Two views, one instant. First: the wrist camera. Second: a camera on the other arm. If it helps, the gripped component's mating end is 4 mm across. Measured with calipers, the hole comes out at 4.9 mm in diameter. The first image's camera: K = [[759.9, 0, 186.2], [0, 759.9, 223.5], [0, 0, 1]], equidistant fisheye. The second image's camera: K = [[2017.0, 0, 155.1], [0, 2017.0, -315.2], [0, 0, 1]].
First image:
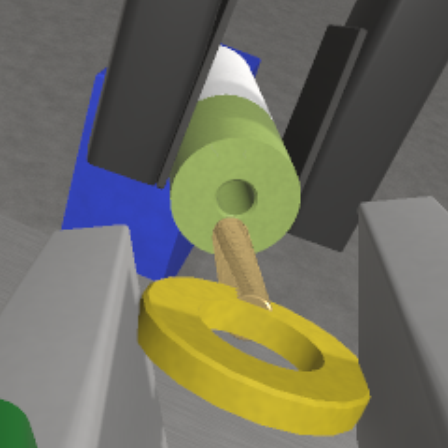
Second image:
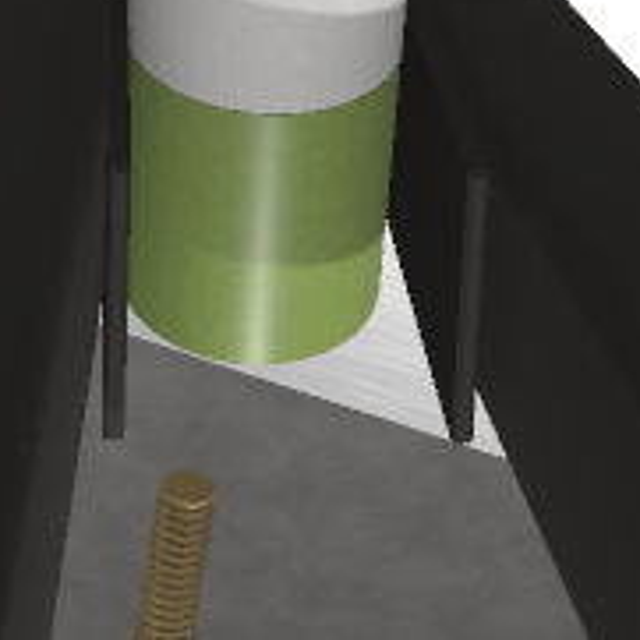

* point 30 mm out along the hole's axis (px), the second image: (227, 616)
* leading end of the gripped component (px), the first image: (230, 234)
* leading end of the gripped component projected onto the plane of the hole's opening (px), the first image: (218, 176)
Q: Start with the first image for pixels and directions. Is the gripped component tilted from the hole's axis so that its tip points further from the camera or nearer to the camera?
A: further
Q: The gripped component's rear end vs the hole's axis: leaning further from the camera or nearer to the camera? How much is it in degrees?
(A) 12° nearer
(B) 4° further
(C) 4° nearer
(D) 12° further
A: A
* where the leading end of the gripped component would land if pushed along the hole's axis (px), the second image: (198, 295)
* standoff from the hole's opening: 16 mm
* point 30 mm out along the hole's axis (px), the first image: (267, 333)
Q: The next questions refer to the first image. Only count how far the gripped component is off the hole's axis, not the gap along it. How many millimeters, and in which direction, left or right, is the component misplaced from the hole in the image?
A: 2 mm, left
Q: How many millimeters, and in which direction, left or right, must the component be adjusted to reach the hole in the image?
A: 2 mm, right
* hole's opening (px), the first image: (236, 199)
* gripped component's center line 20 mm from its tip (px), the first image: (243, 297)
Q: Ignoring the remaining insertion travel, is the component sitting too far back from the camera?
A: No.
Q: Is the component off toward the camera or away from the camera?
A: toward the camera
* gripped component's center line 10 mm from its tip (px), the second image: (167, 615)
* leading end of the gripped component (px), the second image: (188, 485)
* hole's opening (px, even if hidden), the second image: (248, 274)
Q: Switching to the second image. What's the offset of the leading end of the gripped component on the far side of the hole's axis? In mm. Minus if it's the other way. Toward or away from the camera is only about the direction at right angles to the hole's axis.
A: -2
